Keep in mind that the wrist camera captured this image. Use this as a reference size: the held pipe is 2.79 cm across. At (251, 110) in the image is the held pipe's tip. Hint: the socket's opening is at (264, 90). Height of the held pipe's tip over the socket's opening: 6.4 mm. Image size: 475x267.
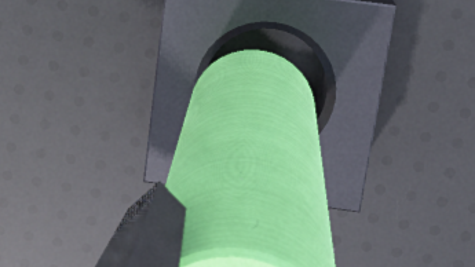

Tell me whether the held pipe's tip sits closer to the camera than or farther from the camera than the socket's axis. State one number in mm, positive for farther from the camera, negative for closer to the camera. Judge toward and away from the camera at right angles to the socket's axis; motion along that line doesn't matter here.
3.1
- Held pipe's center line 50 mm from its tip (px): (245, 186)
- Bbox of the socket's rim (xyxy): [203, 30, 327, 149]
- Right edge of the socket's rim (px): (327, 94)
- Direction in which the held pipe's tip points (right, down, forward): [0.11, -0.26, 0.96]
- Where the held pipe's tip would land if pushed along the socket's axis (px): (252, 103)
